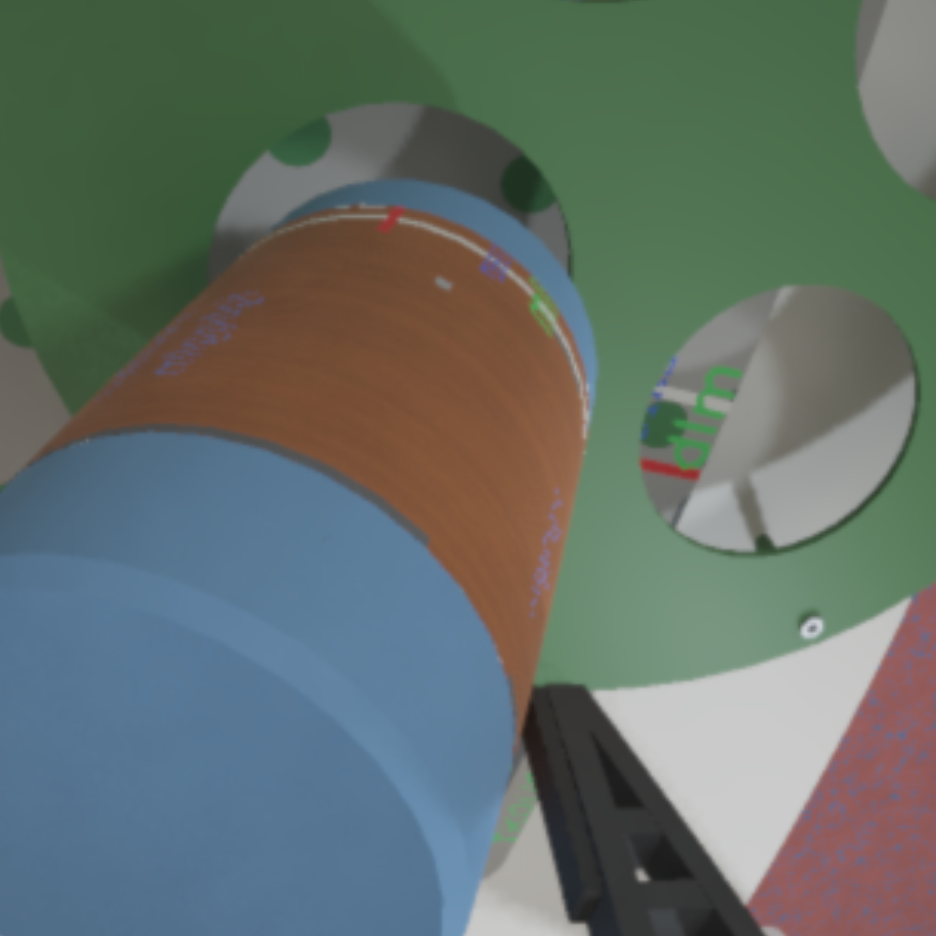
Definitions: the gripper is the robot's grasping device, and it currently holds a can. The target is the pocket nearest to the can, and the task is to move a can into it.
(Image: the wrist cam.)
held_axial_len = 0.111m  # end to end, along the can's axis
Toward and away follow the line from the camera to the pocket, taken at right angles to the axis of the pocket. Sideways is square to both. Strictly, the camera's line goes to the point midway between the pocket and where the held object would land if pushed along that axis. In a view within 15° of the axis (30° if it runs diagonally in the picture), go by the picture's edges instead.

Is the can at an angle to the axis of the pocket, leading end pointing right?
Yes
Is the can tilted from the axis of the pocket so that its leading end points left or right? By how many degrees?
19° right
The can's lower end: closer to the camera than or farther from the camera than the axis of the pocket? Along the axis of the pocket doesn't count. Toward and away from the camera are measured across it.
Farther
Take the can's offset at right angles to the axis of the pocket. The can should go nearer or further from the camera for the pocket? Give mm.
Nearer, 8 mm.
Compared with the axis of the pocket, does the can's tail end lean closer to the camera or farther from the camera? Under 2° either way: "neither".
Closer
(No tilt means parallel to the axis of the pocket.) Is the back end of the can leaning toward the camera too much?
Yes
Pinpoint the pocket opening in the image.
(393, 281)
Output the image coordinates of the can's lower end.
(410, 357)
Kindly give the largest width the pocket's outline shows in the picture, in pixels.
366
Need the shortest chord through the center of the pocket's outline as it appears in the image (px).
332
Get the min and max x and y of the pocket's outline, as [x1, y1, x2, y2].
[207, 103, 571, 438]
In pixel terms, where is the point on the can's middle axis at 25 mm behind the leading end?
(372, 423)
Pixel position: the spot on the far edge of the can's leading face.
(450, 507)
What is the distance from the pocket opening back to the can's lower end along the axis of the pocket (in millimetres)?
12
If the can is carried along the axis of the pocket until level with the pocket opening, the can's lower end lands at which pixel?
(399, 325)
